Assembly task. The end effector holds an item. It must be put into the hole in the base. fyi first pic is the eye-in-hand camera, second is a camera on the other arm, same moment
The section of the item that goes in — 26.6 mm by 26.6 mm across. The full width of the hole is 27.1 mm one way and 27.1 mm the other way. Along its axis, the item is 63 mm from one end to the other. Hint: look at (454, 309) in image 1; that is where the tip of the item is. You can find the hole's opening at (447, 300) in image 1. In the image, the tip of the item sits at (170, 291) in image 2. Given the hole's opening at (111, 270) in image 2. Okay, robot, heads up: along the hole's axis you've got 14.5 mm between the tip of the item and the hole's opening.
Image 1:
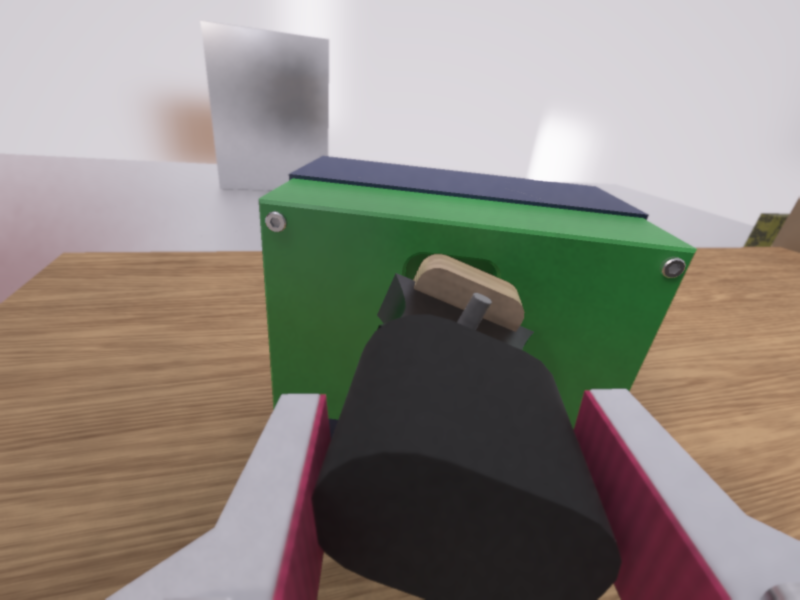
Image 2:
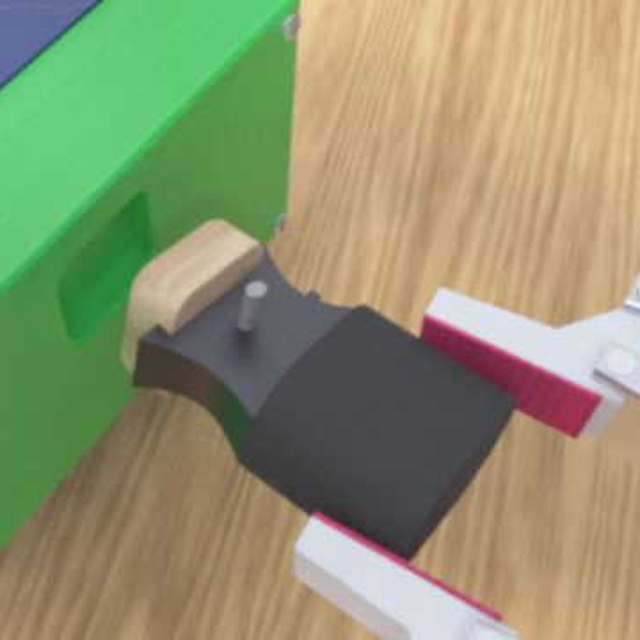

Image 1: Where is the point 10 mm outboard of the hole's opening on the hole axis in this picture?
(448, 316)
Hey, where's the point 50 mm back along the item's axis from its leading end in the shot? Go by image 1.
(457, 462)
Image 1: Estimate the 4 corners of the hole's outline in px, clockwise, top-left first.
(407, 253), (501, 264), (482, 342), (398, 332)
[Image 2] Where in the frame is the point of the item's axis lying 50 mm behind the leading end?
(392, 442)
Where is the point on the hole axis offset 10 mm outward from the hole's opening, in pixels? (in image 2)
(151, 295)
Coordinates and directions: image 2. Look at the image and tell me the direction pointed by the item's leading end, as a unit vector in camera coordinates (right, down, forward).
[-0.77, -0.51, 0.39]
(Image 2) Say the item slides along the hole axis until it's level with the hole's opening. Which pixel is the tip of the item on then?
(111, 254)
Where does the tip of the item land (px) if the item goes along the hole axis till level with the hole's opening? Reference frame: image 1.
(451, 286)
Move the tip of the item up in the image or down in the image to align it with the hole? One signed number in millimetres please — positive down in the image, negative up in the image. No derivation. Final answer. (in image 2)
2.6
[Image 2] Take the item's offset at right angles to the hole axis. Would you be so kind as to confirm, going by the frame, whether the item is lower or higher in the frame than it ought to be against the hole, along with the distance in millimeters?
Higher, 2.6 mm
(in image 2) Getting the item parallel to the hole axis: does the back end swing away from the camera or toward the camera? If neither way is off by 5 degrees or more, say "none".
none
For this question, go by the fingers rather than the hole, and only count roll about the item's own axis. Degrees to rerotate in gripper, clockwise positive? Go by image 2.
-22°
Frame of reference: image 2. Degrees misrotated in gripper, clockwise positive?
+22°
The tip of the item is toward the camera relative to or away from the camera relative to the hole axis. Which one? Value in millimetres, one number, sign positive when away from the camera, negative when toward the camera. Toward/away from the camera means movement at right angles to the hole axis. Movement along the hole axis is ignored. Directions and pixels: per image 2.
-4.1
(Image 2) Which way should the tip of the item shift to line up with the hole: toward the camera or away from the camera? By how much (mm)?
away, 4.1 mm
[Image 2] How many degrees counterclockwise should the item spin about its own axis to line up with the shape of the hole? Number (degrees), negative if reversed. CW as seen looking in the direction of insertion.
17
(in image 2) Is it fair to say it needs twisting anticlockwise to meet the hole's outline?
Yes
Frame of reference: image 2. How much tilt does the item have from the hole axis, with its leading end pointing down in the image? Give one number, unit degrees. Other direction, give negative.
-2
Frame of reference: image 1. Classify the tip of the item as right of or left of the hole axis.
right
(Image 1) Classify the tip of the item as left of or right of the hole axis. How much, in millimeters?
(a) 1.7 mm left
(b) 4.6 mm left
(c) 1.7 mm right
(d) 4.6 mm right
c
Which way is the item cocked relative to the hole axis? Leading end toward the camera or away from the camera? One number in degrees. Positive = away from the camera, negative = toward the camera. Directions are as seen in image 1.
1
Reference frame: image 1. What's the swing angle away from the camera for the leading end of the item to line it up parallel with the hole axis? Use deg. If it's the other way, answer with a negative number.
-1
